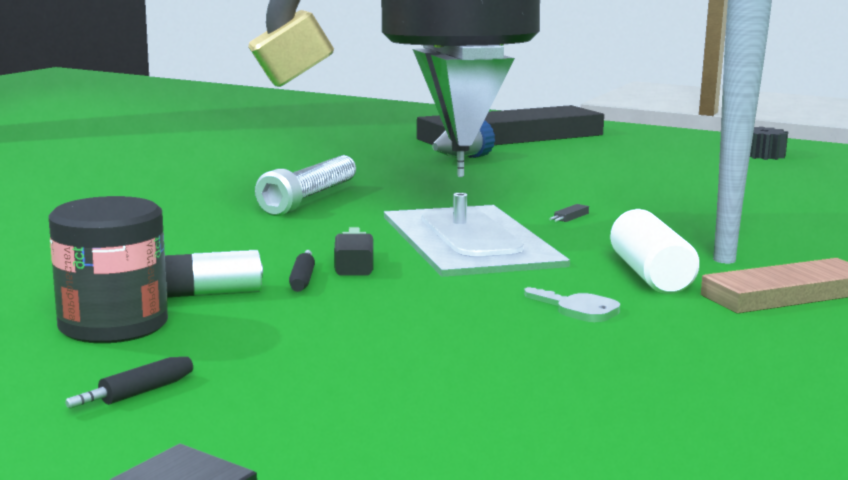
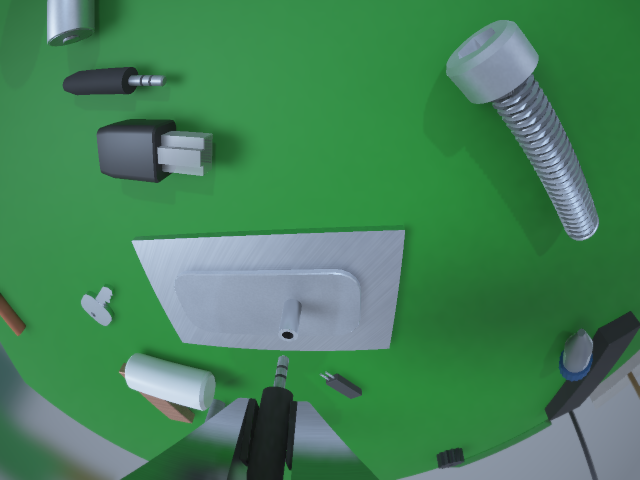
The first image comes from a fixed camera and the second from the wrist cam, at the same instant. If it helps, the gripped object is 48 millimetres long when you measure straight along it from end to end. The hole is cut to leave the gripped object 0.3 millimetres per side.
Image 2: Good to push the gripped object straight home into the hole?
Yes. It's lined up and straight, so slide it straight in.
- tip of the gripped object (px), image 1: (460, 176)
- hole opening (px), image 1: (460, 194)
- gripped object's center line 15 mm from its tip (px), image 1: (460, 147)
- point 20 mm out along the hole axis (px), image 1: (461, 157)
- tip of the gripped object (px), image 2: (284, 357)
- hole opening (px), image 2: (287, 335)
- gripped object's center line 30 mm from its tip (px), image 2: (270, 442)
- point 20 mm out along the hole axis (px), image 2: (279, 384)
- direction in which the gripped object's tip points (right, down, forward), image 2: [0.05, -0.49, 0.87]
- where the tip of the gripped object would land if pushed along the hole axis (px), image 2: (287, 335)
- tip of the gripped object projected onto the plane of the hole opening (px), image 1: (460, 194)

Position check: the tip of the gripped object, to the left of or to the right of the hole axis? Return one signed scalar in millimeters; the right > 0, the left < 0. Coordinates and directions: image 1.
-0.1
